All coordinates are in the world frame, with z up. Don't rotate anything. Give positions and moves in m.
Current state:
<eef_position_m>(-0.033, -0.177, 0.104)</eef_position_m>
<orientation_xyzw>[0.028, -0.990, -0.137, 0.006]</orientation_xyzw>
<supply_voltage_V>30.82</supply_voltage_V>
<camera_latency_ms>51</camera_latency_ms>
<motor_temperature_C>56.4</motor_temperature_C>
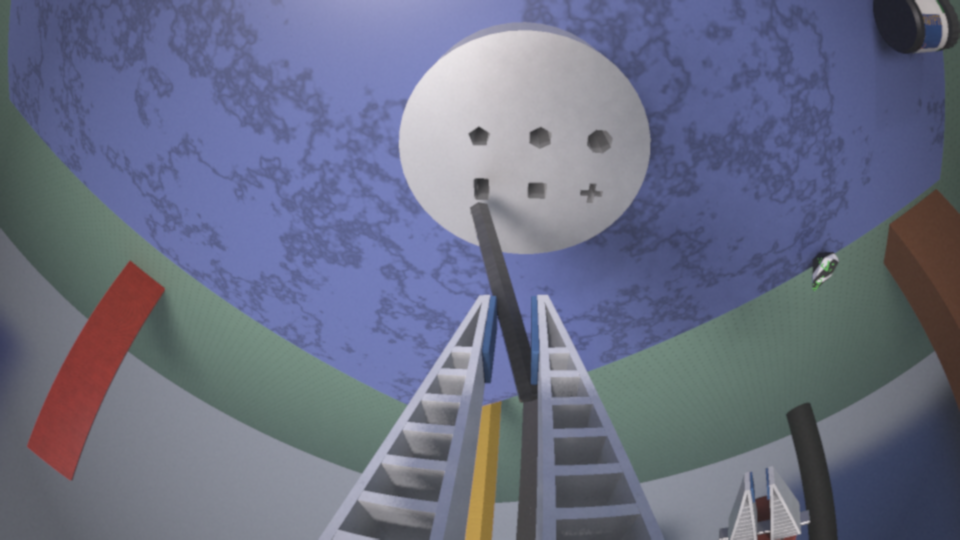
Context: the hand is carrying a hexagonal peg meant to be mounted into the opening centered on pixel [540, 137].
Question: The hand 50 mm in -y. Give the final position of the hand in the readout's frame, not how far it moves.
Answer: (-0.033, -0.227, 0.104)
